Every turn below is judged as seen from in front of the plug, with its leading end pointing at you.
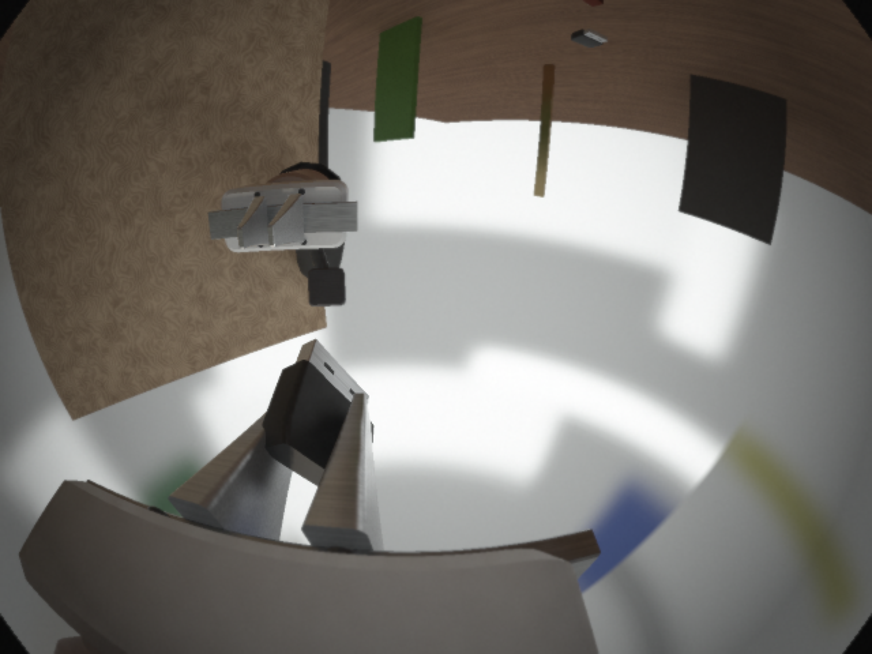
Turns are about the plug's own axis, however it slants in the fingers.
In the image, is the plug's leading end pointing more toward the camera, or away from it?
Away
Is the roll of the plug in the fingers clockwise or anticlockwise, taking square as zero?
Clockwise
